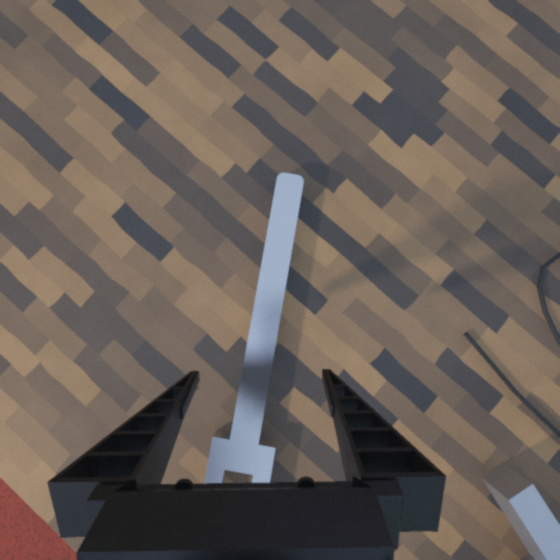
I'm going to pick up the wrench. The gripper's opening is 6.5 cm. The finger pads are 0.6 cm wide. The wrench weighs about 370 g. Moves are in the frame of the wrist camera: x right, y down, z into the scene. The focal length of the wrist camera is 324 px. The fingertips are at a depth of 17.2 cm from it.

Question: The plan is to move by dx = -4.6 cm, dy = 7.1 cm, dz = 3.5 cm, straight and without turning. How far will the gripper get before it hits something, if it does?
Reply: About 7.4 cm

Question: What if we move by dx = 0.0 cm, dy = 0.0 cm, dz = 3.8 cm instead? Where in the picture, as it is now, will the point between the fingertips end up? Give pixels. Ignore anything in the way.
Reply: (264, 357)

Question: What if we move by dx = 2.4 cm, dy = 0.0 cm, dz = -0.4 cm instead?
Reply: (306, 376)

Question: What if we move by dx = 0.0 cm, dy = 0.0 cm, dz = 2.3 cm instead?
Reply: (263, 362)
